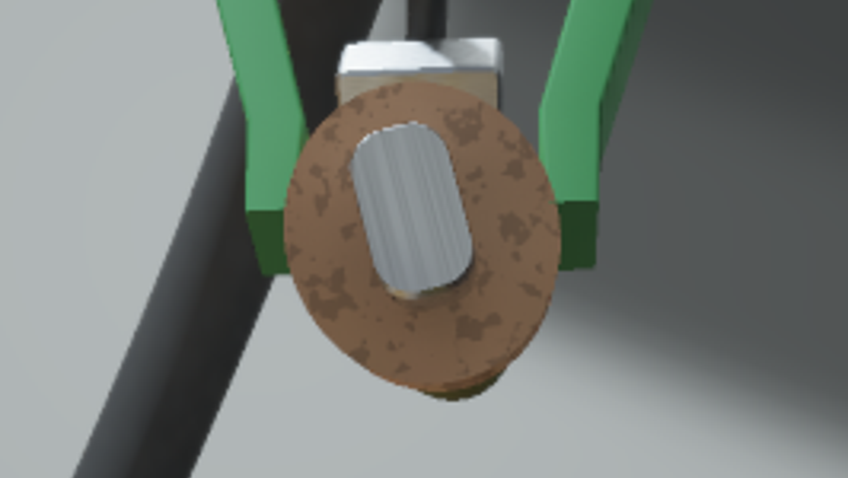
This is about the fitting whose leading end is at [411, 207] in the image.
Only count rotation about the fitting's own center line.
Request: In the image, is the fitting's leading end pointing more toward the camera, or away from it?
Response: toward

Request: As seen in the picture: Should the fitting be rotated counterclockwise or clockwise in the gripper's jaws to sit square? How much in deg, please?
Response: clockwise, 13°

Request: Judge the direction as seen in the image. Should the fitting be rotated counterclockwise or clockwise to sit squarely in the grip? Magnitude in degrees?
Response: clockwise, 13°
